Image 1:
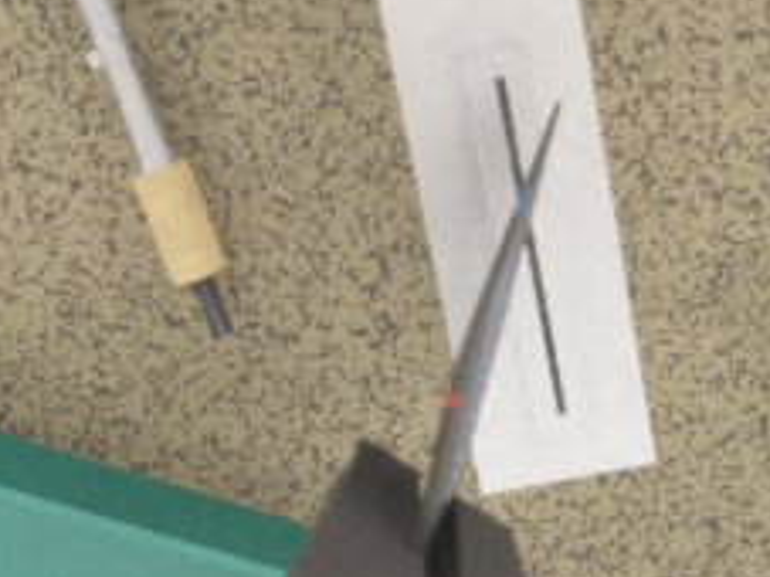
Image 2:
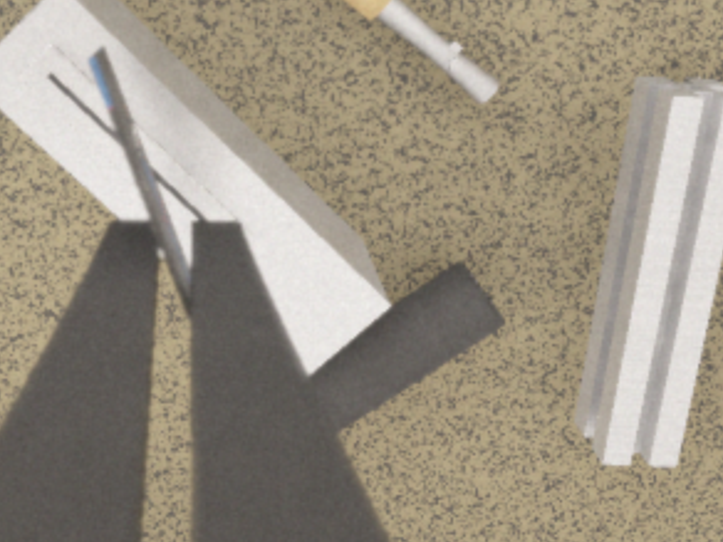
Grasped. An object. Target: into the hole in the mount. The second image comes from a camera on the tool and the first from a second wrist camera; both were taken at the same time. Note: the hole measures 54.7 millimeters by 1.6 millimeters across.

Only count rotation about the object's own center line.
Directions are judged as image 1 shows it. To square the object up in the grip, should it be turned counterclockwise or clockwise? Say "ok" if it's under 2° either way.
Clockwise

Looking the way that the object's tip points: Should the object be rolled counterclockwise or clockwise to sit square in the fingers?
Clockwise
